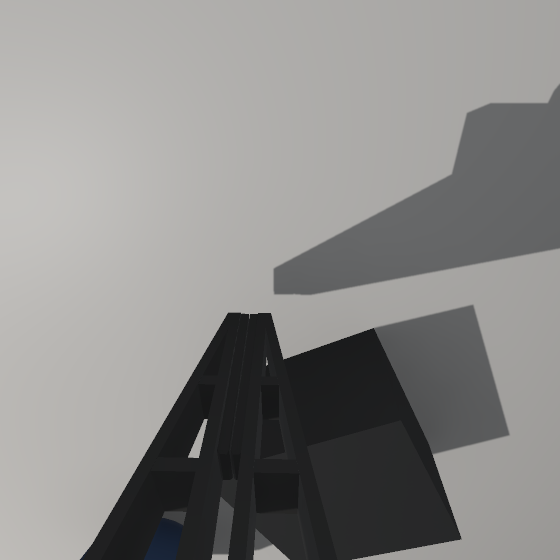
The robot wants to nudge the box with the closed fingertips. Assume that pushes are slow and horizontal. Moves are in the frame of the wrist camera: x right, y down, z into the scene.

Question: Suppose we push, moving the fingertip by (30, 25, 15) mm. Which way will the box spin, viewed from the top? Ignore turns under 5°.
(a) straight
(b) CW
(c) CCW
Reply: b
